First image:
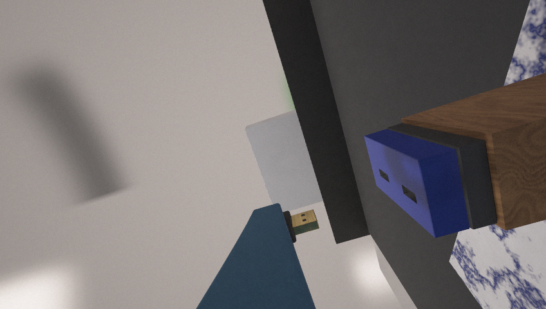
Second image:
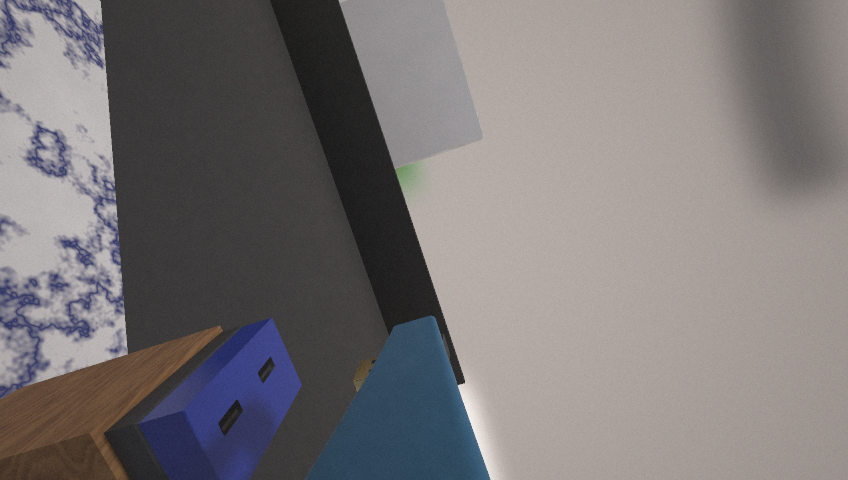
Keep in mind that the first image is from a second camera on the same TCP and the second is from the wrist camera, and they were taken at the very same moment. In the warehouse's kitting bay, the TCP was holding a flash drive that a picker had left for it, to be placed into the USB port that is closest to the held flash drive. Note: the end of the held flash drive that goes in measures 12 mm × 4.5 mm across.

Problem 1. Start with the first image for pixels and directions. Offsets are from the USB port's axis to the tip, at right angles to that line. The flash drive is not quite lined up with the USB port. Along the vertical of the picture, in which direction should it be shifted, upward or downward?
Downward
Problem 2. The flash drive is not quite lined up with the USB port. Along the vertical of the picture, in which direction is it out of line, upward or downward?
Upward
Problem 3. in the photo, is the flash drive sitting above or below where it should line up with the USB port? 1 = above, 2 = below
1
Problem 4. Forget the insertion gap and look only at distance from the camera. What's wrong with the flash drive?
Too far from the camera.
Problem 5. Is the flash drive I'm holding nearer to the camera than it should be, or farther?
It's farther than it should be.
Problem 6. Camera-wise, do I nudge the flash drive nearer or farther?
nearer
